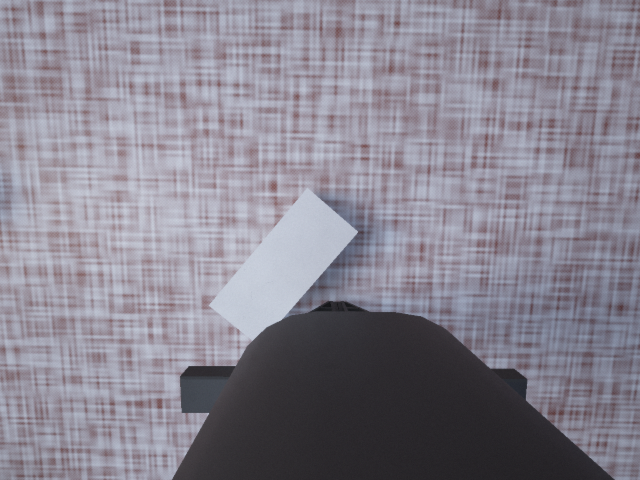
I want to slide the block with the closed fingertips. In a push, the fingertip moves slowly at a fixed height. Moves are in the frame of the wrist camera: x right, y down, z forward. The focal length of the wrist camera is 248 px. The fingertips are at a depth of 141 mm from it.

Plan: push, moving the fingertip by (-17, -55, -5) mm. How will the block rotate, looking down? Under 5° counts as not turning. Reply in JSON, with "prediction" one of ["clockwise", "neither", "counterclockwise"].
{"prediction": "counterclockwise"}
